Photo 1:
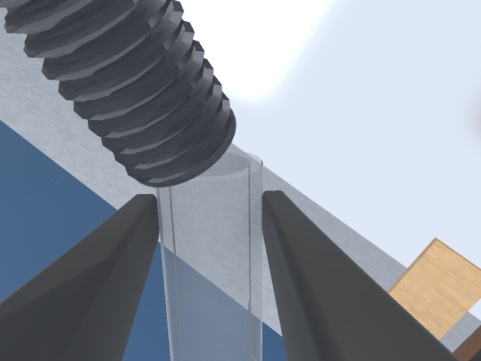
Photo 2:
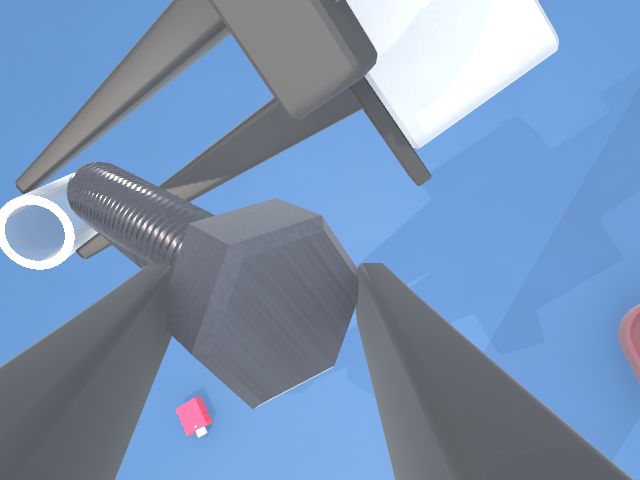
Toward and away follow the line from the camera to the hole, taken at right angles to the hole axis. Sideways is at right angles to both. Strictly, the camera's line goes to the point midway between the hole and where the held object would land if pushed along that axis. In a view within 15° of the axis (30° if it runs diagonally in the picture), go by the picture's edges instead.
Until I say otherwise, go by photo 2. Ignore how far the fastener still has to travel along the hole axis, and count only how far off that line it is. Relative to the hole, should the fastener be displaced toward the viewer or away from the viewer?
Away from the viewer
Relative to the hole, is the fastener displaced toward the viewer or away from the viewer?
Toward the viewer
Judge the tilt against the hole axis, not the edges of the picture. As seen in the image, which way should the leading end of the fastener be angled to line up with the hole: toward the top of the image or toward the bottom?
bottom
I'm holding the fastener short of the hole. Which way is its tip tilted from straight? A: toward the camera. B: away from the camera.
B
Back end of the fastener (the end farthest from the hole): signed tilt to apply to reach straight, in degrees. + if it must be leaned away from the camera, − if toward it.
29°
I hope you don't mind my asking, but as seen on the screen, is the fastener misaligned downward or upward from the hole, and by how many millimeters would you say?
Upward, 1 mm
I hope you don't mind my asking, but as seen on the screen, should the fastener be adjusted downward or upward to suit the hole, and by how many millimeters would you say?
Downward, 1 mm
